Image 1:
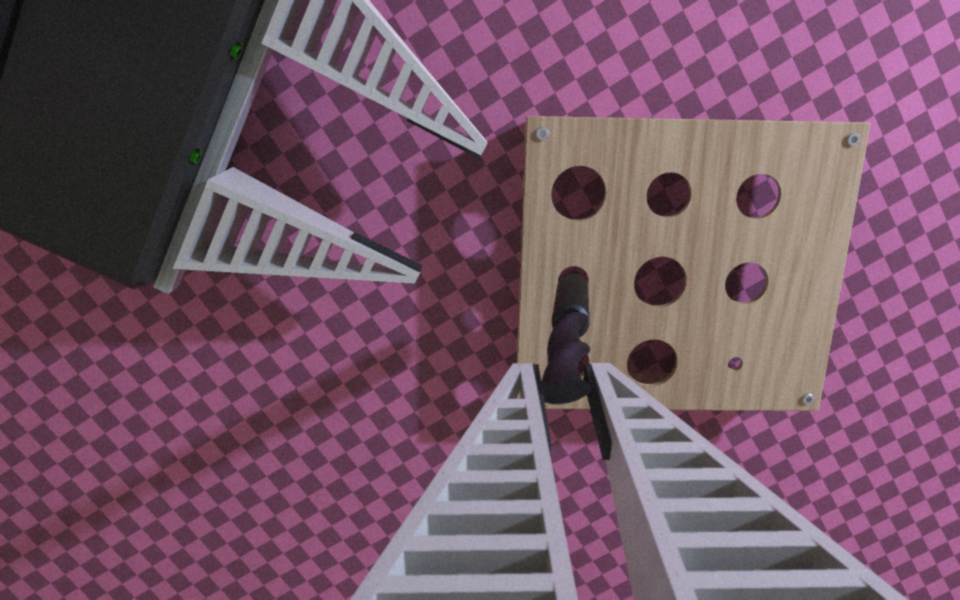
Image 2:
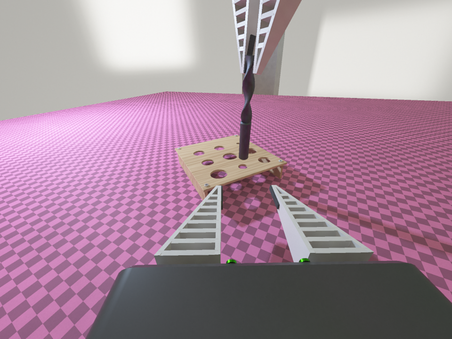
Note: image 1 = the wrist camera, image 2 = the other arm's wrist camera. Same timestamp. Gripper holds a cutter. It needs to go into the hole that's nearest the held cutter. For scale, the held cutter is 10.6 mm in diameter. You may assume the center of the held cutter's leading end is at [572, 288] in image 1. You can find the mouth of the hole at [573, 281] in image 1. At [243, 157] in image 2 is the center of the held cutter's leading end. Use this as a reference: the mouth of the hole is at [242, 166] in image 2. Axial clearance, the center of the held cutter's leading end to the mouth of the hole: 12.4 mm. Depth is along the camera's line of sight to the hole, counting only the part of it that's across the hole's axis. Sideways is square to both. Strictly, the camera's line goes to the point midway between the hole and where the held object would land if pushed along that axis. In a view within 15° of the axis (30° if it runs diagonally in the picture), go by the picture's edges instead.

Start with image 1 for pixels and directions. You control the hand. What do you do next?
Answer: Tilt the cutter's tail end 6.6° to the right and 7.4° away from the viewer, pivoting on its leading end. Shift the cutter 1.4 mm to the right and 2.0 mm away from the viewer. Then guide it straight in.

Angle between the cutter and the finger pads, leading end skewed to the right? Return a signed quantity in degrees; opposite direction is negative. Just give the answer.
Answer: 9.4
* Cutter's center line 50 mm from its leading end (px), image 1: [569, 330]
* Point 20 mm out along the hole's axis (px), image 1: [582, 297]
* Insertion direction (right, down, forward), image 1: [-0.02, -0.30, 0.95]
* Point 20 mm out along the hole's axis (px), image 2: [243, 150]
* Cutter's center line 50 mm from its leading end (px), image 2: [246, 114]
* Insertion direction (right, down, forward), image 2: [0.04, 0.86, 0.51]
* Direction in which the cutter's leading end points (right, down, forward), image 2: [0.01, 0.76, 0.65]
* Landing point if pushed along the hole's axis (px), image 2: [243, 167]
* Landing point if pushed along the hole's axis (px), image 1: [567, 278]

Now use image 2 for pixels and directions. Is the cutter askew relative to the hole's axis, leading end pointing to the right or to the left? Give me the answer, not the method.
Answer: Left

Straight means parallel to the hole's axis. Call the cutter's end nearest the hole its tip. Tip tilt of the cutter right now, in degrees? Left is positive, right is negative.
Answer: +2.6°

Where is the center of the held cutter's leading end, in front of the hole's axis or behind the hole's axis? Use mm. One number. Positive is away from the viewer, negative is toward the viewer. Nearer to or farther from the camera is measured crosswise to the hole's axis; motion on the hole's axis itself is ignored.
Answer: -2.4
